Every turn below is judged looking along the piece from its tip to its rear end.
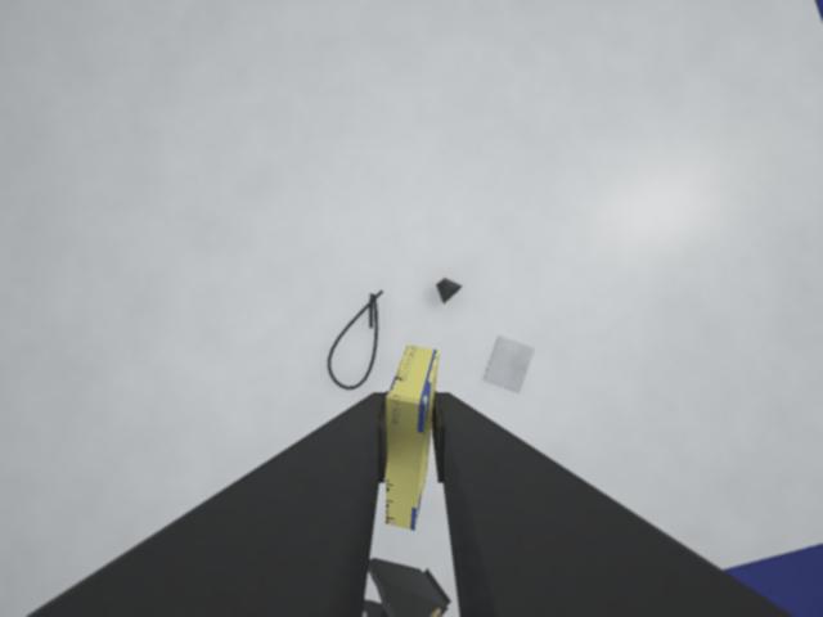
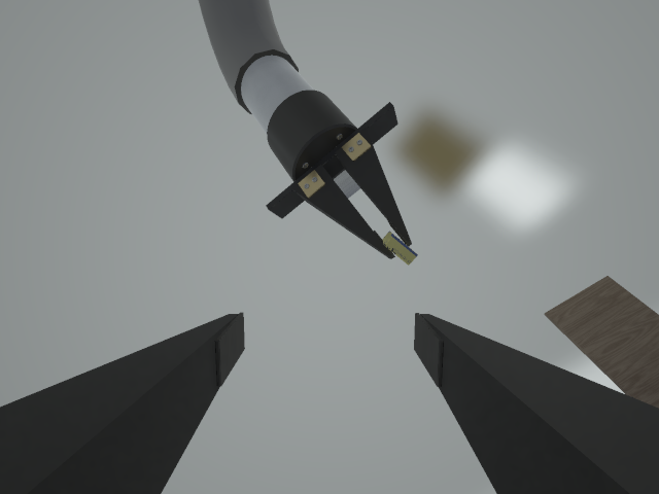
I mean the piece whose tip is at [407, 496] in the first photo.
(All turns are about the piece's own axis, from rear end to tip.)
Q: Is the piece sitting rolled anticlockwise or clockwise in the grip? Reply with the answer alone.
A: anticlockwise
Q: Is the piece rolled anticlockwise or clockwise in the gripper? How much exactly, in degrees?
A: 13° anticlockwise
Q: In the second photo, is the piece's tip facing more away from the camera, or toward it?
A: toward
